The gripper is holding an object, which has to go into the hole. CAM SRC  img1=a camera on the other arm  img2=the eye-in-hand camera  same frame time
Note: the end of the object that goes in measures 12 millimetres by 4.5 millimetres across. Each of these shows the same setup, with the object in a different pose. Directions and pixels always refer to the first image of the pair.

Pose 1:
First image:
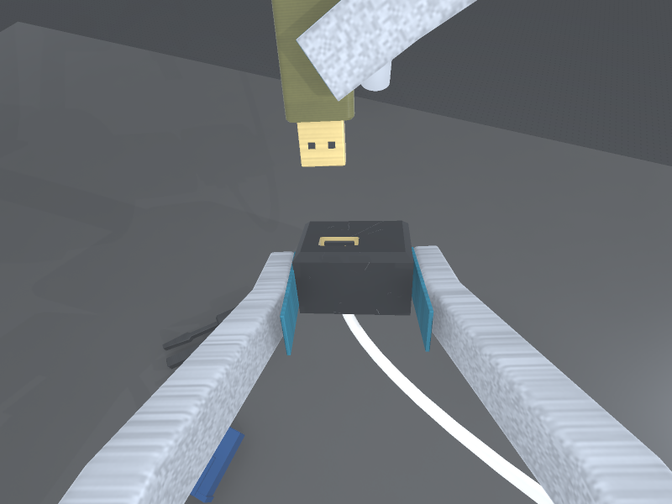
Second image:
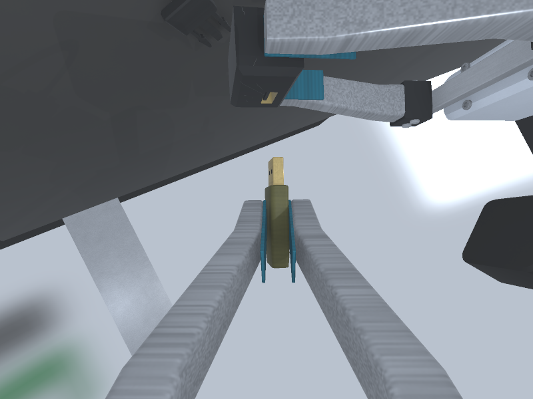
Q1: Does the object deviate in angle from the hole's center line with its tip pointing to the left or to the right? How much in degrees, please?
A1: 0 deg

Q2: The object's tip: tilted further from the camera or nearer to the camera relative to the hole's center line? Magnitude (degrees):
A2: Nearer, 2 deg
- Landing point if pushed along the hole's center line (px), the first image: (330, 244)
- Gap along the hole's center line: 26 mm

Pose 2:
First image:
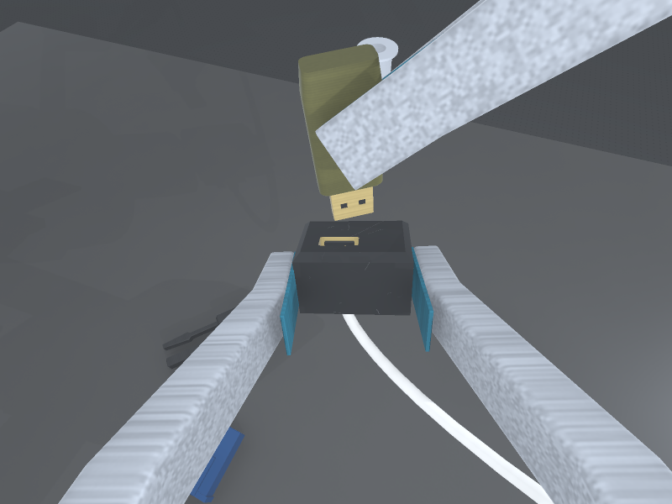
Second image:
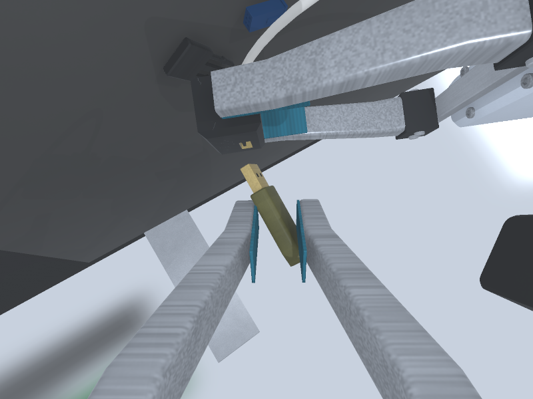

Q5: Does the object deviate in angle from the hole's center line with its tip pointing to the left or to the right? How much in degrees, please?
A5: Right, 3 deg

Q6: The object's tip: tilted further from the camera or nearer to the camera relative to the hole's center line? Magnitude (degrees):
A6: Further, 20 deg
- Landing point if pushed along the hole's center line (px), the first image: (353, 241)
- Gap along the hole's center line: 10 mm
